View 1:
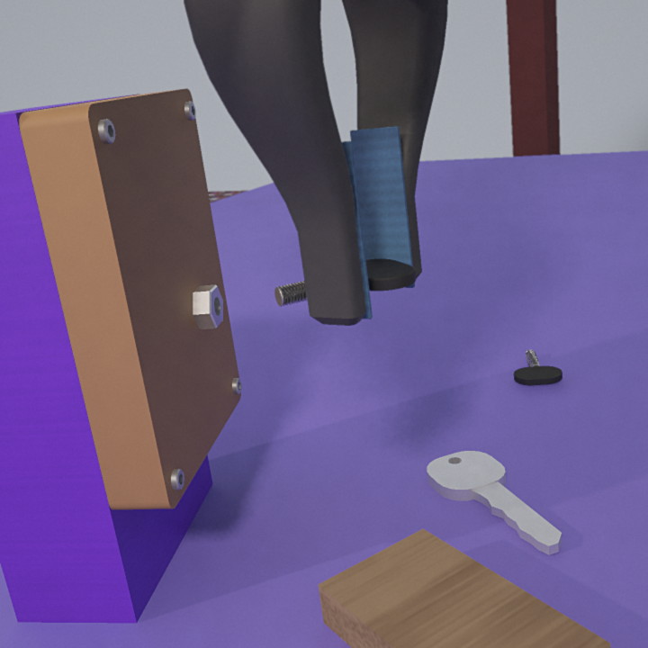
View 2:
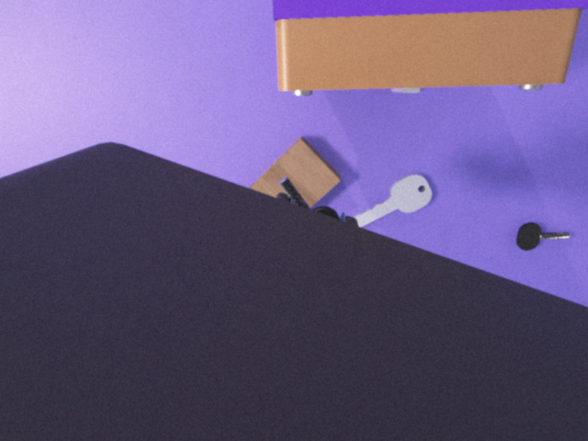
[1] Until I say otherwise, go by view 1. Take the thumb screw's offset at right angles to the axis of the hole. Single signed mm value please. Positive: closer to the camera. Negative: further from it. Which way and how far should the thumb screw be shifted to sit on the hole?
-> -46.1
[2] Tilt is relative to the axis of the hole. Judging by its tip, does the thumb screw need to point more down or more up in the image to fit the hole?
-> up
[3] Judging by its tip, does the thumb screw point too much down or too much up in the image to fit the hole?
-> down
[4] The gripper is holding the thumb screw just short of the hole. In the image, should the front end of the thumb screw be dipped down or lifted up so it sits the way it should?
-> up
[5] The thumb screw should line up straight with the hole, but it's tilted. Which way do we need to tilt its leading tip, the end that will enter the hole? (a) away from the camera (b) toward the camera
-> a
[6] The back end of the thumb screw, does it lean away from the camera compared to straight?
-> Yes
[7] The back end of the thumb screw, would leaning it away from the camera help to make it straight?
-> No
